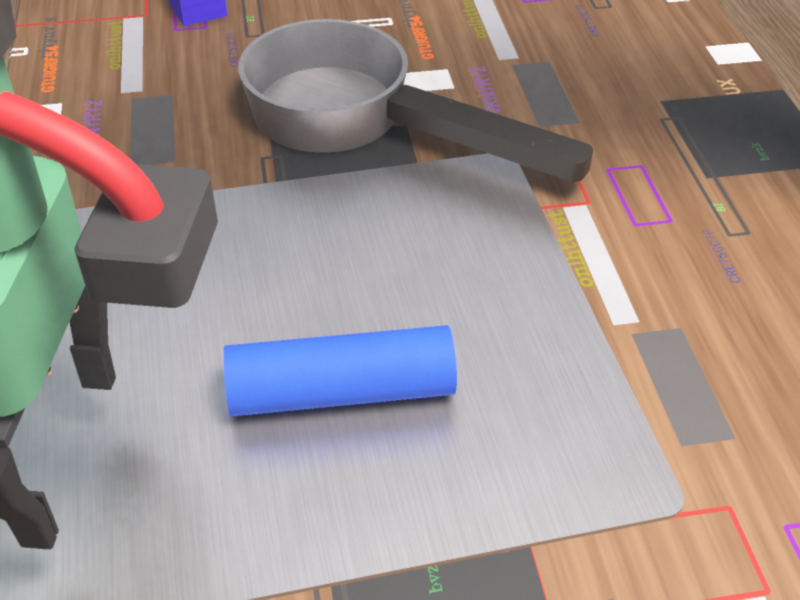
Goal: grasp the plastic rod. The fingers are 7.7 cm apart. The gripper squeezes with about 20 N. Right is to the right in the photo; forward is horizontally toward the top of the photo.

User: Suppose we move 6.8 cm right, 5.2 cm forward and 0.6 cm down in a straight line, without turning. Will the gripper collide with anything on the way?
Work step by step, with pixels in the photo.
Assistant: Path of the gripper's tip: [71, 455] to [237, 376]
Height above the table: 3.0 cm to 2.4 cm
Nothing is in the way.
Answer: No.
